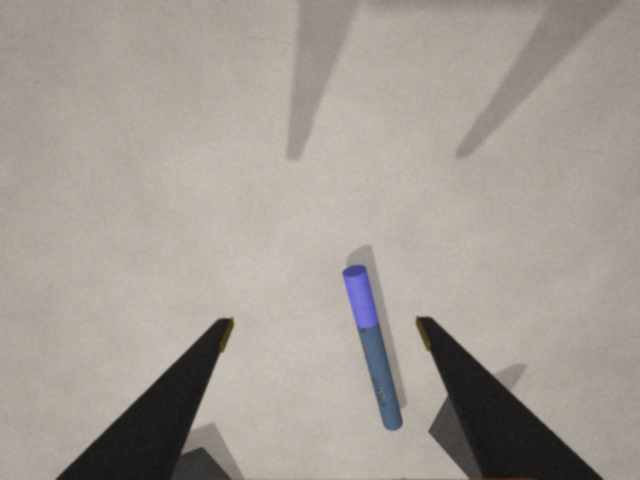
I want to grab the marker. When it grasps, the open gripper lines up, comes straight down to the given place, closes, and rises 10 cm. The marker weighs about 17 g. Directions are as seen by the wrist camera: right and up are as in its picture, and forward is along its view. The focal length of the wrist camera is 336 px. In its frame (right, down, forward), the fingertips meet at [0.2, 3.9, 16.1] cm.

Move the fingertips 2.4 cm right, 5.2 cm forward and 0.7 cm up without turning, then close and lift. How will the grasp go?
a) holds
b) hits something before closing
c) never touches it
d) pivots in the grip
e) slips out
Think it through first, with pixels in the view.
Open fingertips: [292, 290] and [430, 289]
Their height above the table: 1.9 cm
Way in: clear.
Between the pads: nothing. They close 0.3 cm short of it.
Answer: c
